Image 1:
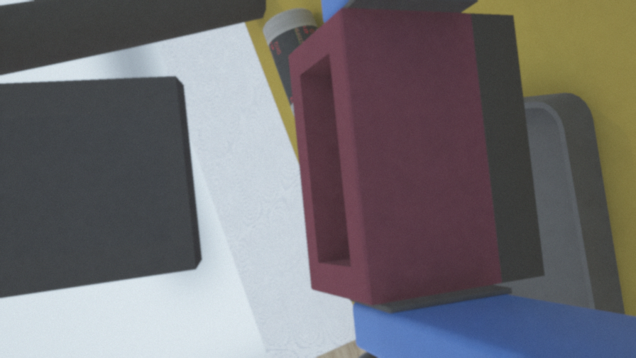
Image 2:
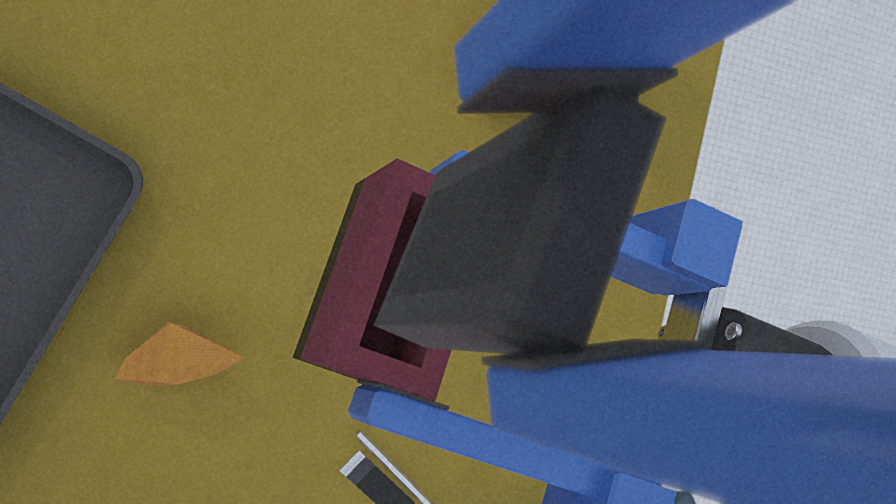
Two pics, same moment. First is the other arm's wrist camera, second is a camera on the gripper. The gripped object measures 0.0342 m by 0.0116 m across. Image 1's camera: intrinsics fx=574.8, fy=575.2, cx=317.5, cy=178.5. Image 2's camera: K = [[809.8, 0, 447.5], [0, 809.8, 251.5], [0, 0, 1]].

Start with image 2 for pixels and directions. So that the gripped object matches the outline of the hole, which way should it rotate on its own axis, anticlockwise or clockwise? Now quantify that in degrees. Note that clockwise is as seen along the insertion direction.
anticlockwise, 3°
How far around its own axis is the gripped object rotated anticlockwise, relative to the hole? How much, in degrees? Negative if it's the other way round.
-3
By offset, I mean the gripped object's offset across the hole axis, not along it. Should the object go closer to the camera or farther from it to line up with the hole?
Farther
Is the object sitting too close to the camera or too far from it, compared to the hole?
Too close
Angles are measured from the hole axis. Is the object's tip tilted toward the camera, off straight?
No.
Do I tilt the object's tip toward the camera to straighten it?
Yes.
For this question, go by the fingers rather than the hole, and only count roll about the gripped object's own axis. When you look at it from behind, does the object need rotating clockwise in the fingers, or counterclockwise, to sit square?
counterclockwise
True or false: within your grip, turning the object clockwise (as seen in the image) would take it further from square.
True
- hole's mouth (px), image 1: (323, 163)
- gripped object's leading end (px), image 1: (190, 173)
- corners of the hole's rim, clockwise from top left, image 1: (299, 75), (329, 52), (351, 267), (318, 262)
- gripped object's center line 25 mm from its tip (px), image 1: (43, 187)
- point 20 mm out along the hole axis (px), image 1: (220, 170)
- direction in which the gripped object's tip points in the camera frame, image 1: [0.94, -0.10, 0.32]
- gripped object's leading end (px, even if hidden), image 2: (429, 259)
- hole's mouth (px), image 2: (416, 278)
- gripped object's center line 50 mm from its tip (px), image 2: (529, 231)
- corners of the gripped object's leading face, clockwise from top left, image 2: (438, 181), (475, 199), (420, 338), (381, 321)
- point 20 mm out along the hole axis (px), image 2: (448, 273)
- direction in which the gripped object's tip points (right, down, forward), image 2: [-0.31, 0.09, 0.95]
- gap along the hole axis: 24.2 mm
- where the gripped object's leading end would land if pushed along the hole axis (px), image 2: (393, 267)
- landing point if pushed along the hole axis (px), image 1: (311, 165)
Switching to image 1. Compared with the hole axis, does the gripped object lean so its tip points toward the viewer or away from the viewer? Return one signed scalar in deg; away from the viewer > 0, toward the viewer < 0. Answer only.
-3
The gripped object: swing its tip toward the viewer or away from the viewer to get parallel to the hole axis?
away
